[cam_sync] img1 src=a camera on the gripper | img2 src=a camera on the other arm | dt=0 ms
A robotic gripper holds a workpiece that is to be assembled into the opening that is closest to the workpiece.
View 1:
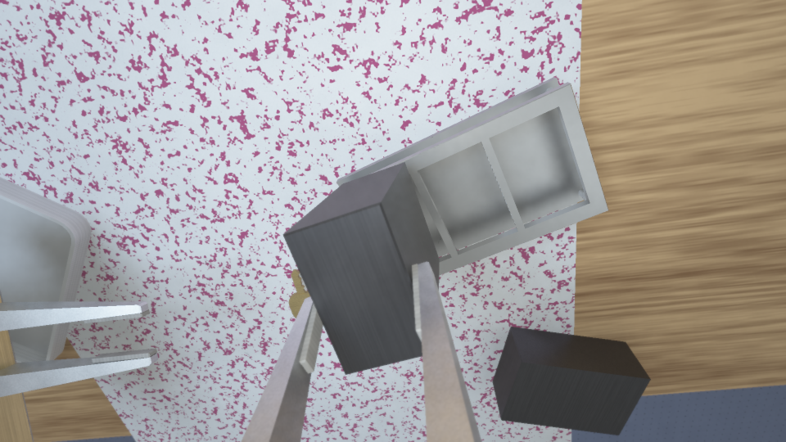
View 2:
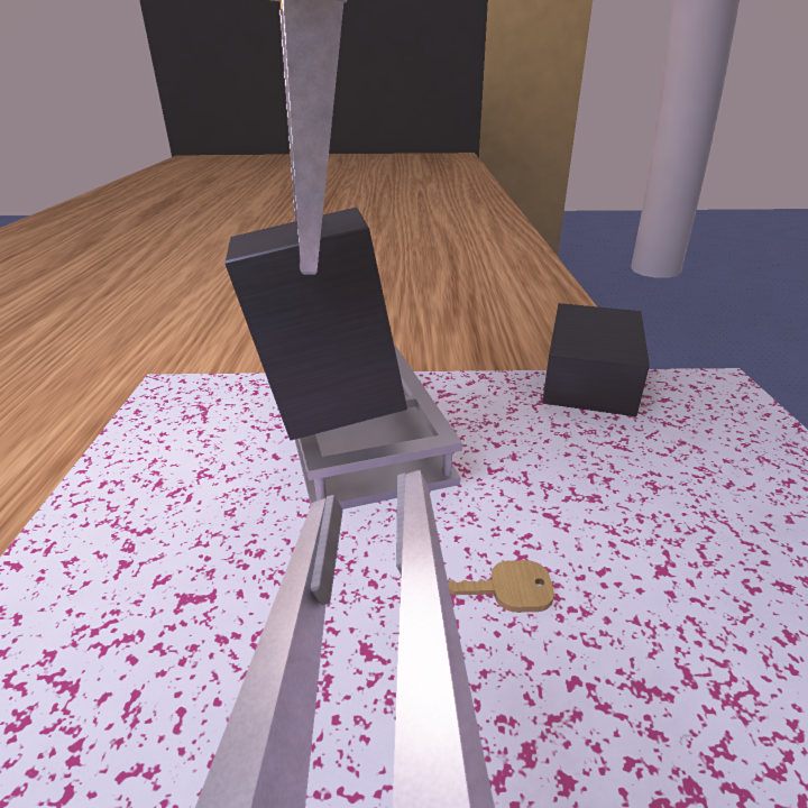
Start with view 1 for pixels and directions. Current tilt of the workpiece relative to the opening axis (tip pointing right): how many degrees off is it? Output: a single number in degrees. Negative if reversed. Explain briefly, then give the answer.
Tip at [392, 221]
50 mm back along its center line: [378, 254]
If it were straight, that would be at [386, 270]
The difference has a component of 9.2 px left
At about 2.26 px/mm, that's 9.2 / 2.26 = 4.1 mm
Its back end leans asin(4.1 / 50) = 5° that way, so its tip points right
Answer: 5
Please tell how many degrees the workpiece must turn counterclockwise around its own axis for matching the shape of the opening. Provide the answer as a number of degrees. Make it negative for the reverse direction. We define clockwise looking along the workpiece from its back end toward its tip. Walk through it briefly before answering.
Across its tip, its midline runs from [363, 230] to [421, 212]
Matched to the opening, that would run from [364, 233] to [420, 209]
So it's rolled about 6° clockwise
Answer: 6
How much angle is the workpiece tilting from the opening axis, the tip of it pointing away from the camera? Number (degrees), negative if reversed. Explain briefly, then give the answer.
Tip at [392, 221]
50 mm back along its center line: [378, 254]
If it were straight, that would be at [386, 270]
The difference has a component of 14.7 px towards the camera
At about 1.93 px/mm, that's 14.7 / 1.93 = 7.6 mm
Its back end leans asin(7.6 / 50) = 9° that way, so its tip points away from the camera
Answer: 9
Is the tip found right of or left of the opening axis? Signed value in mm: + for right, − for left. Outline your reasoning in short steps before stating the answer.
Tip at [392, 221], opening at [402, 229]
Gap along the axis ≈ 14.3 mm
Pushed straight in, it lands at [393, 211]
Its miss has a component of 11.1 px left
Scale that way ≈ 1.68 px/mm
Offset = 11.1 / 1.68 = 6.6 mm
Answer: -6.6
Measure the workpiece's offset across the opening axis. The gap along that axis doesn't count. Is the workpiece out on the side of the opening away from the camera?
No
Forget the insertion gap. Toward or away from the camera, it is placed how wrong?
Too much toward the camera
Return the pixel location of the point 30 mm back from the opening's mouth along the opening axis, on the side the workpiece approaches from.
[401, 255]
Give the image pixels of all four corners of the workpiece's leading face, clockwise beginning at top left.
[345, 184], [404, 163], [437, 258], [380, 274]
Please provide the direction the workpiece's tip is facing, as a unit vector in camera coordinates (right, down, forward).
[0.12, -0.28, 0.95]
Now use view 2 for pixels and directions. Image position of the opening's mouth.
[372, 425]
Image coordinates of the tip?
[345, 406]
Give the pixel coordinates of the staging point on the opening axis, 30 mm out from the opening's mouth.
[370, 375]
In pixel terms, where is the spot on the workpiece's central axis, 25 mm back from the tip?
[333, 364]
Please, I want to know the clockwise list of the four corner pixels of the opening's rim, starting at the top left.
[309, 416], [415, 398], [438, 435], [322, 456]
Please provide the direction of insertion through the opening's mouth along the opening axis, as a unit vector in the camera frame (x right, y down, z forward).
[0.01, 0.85, 0.52]
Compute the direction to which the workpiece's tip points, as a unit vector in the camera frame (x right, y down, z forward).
[0.17, 0.82, 0.55]
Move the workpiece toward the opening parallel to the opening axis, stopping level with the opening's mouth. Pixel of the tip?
[347, 429]
